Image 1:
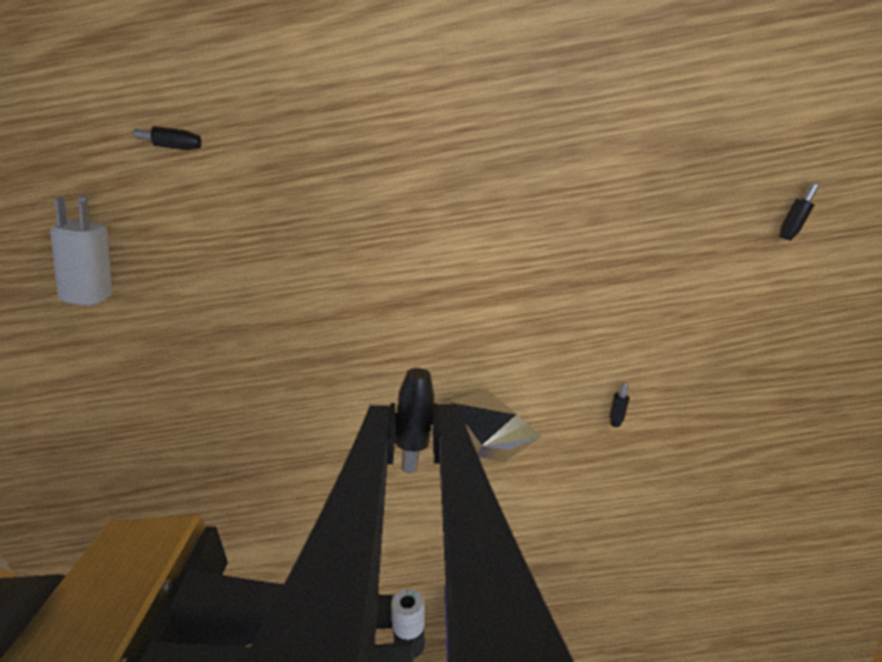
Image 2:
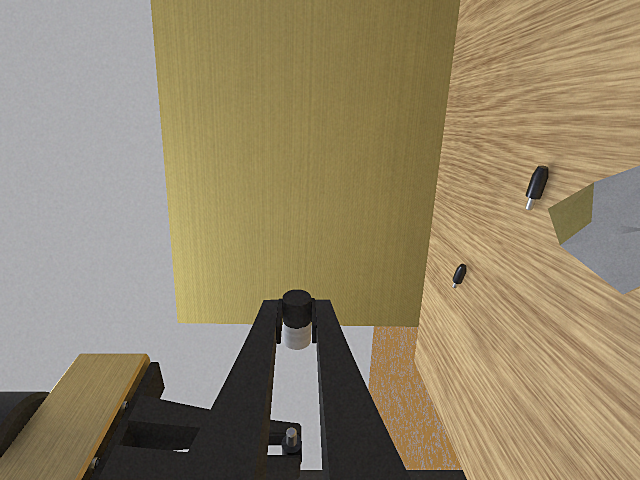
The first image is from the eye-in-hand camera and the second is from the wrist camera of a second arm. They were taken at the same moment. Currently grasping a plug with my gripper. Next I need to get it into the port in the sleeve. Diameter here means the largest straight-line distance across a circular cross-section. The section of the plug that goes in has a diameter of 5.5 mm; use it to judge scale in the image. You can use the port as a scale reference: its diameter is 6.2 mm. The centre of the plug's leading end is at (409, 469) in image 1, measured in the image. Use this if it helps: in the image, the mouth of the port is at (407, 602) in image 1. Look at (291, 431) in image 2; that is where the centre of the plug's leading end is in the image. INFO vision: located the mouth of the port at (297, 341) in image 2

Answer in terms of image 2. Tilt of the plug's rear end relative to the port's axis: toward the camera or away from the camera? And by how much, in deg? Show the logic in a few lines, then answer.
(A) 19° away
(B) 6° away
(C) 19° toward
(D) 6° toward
Leading end at (291, 431)
20 mm back along its center line: (292, 451)
If it were straight, that would be at (291, 455)
The difference has a component of 3.7 px away from the camera
At about 1.68 px/mm, that's 3.7 / 1.68 = 2.2 mm
Its rear end leans asin(2.2 / 20) = 6° that way, so its leading end points toward the camera
=> B

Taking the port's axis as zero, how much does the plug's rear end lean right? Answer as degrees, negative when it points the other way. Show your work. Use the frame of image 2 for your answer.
Leading end at (291, 431)
20 mm back along its center line: (292, 451)
If it were straight, that would be at (291, 455)
The difference has a component of 0.3 px right
At about 1.8 px/mm, that's 0.3 / 1.8 = 0.2 mm
Its rear end leans asin(0.2 / 20) = 1° that way, so its leading end points left
=> 1

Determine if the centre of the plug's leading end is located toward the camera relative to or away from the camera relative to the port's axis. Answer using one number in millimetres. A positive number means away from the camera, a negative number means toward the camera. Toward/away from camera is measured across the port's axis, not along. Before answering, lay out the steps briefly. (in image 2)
Image 2: leading end at (291, 431), port at (297, 341)
Image 1: leading end at (409, 469), port at (407, 602)
Let g be the gap along the axis, d the offset away from image 2's camera, and s the offset to the right in image 2
s ≈ -3.5 mm
In image 2 it looks 46.6 mm out along the axis: 0.75 g - 0.66 d - 0.01 s = 46.6
In image 1 it looks 2.1 mm across the axis (right is positive): 0.99 d + 0.11 s = 2.1
Solving: g = 64.3 mm, d = 2.5 mm
=> 2.5
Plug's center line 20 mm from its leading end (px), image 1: (414, 416)
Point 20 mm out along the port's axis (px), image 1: (406, 562)
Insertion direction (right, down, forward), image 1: [0.00, 0.92, 0.40]
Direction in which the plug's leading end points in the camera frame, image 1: [-0.11, 0.91, 0.40]
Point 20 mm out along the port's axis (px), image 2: (297, 373)
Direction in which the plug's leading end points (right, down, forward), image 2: [0.02, -0.84, -0.55]
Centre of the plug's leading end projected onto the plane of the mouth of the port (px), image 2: (289, 337)
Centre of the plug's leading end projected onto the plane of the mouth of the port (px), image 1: (413, 610)
